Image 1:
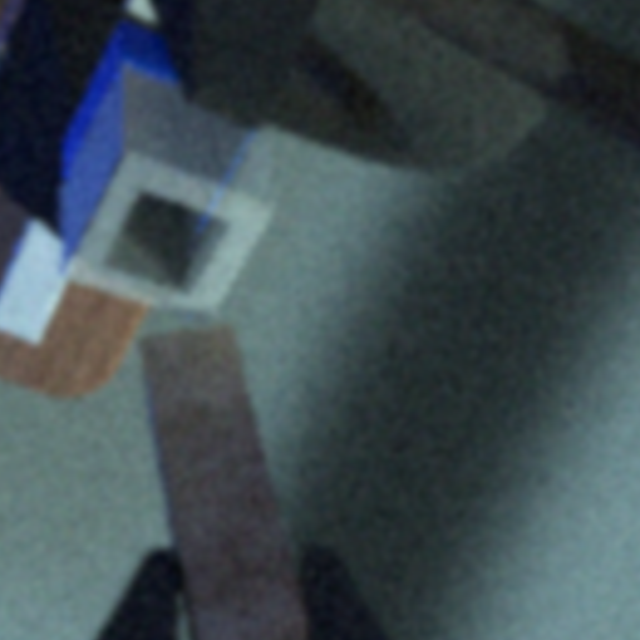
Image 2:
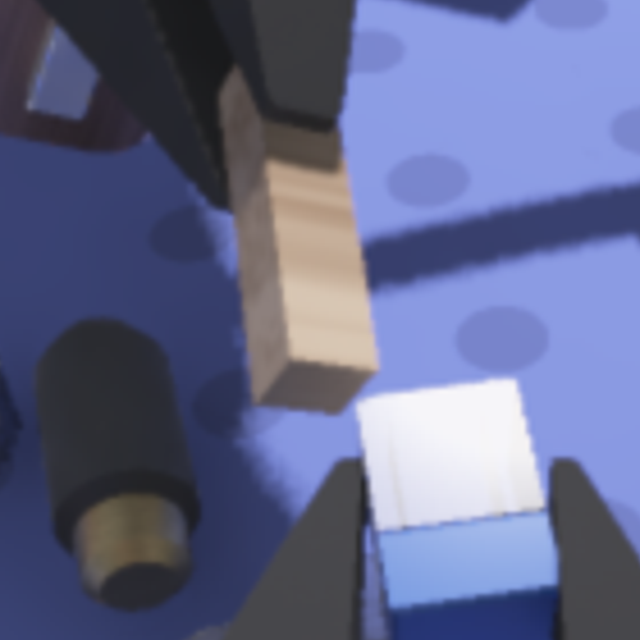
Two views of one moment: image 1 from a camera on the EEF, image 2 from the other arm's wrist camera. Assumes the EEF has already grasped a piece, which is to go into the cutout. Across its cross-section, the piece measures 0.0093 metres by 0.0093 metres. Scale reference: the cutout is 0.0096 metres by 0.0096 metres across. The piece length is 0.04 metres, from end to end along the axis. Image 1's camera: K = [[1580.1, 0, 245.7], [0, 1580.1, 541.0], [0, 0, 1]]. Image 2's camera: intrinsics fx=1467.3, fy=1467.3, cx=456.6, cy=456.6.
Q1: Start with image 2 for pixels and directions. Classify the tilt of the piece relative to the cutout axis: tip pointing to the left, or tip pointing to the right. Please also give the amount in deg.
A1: left, 1 deg
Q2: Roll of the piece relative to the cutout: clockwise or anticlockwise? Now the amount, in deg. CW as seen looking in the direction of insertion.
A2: anticlockwise, 27 deg
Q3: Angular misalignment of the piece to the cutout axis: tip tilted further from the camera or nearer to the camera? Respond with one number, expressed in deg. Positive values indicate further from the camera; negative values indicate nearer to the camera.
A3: 7
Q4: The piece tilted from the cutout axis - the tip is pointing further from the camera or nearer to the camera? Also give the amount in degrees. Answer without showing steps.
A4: further, 7 deg
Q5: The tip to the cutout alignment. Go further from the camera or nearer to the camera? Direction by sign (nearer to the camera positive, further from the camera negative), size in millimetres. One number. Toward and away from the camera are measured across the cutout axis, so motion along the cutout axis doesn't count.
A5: -8.4
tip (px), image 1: x=188, y=363
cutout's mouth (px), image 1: x=166, y=243
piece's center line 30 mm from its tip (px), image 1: x=237, y=593
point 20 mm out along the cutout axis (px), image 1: x=172, y=382
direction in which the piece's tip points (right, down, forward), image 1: [-0.17, -0.76, 0.63]
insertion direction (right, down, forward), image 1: [-0.06, -0.73, 0.68]
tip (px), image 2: x=316, y=388
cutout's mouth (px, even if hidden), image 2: x=434, y=432
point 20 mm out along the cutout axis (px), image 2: x=405, y=284
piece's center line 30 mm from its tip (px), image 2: x=283, y=146
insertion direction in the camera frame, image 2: [0.17, 0.82, -0.55]
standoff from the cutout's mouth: 1.8 mm
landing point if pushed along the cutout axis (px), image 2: x=318, y=403
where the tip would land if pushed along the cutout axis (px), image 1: x=187, y=352
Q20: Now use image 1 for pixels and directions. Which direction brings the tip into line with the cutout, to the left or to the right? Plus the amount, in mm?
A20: left, 1.6 mm
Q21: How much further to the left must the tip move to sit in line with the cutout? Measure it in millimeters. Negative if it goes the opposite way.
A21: 1.6
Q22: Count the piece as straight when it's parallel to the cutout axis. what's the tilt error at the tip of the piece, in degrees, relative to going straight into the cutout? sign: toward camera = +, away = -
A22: +3°
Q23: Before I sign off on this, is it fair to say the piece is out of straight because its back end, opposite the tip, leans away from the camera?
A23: Yes
